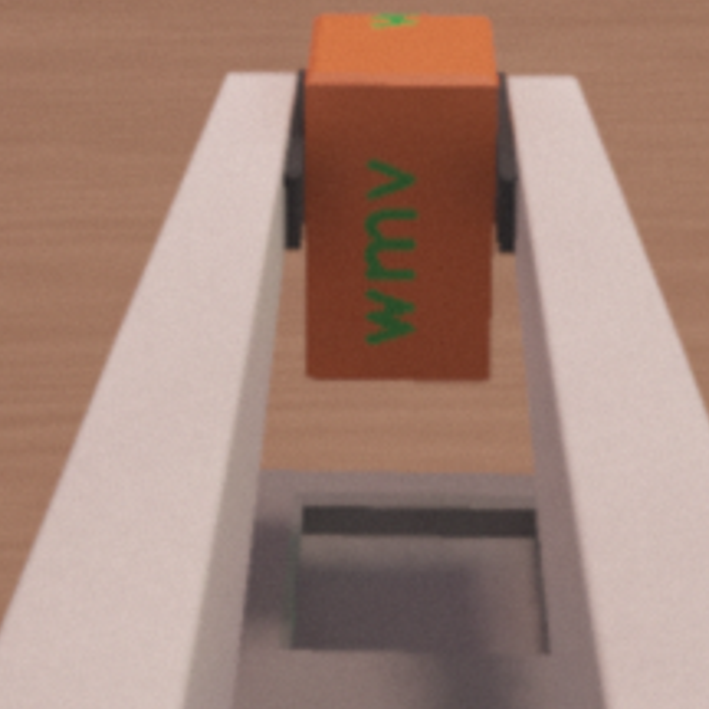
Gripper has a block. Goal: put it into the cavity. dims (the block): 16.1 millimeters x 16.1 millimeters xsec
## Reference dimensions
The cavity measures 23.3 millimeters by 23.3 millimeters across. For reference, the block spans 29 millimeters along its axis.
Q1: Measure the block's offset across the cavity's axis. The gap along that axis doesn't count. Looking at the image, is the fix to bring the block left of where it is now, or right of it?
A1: The fix is to bring it right.
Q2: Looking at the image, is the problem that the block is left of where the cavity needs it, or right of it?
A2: It's left of it.
